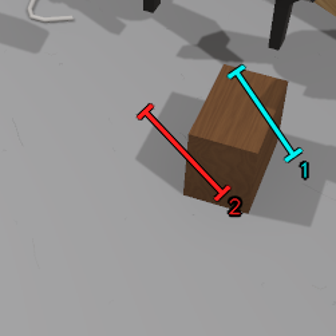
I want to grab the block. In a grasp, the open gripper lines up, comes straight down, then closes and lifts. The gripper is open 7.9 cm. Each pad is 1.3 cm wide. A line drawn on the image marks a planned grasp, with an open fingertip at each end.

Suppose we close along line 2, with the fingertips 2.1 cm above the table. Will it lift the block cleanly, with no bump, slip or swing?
No
